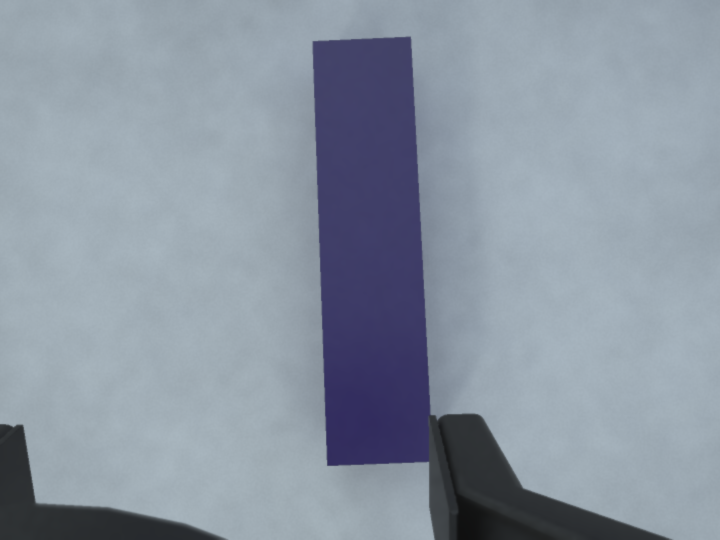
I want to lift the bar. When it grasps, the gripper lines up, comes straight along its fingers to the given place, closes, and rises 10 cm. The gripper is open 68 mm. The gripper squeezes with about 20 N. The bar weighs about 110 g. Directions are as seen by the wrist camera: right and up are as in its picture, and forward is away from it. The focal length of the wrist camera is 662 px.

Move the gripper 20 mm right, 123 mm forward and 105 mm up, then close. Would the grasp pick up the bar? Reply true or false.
true
